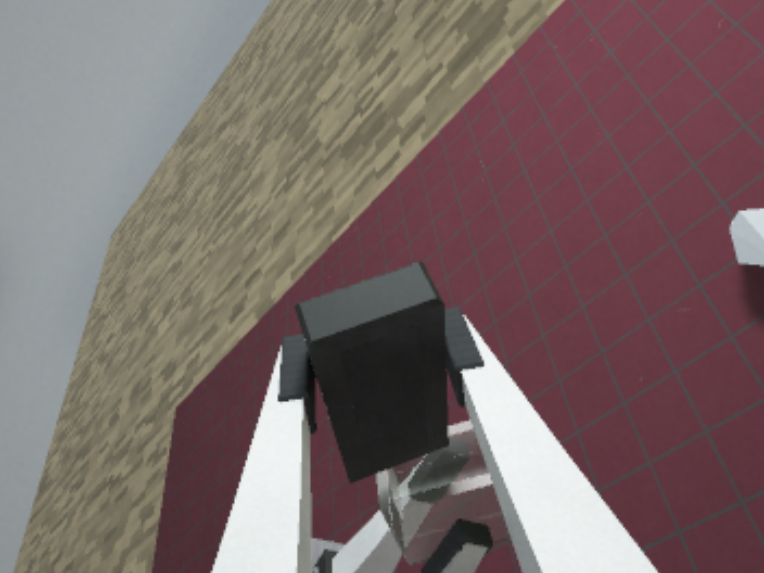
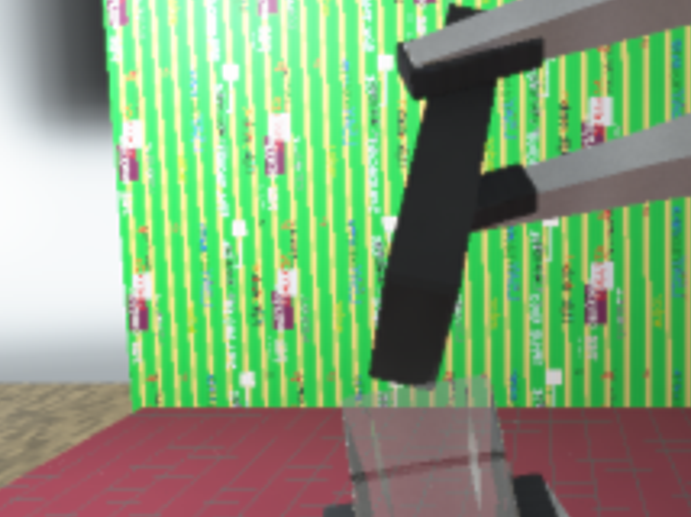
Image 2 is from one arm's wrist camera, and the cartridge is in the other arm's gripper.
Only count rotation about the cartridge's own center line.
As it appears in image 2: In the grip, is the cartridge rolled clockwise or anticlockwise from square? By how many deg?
11° clockwise
